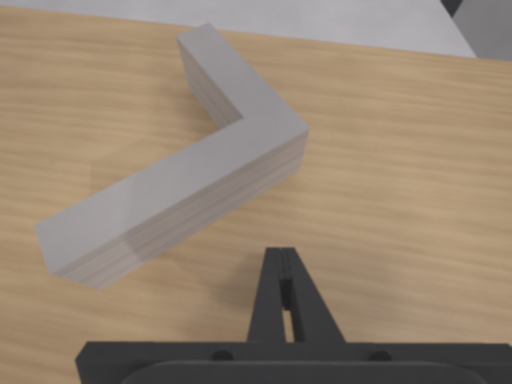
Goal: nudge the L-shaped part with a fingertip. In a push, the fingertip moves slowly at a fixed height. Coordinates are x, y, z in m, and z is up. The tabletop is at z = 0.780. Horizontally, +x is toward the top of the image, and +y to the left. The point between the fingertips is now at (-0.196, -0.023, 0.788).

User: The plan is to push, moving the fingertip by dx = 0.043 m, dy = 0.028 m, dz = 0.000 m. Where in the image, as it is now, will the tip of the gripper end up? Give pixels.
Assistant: (219, 172)

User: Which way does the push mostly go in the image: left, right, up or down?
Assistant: up

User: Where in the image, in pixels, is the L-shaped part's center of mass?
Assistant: (207, 150)

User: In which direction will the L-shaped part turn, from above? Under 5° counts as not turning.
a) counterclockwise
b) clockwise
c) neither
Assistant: c
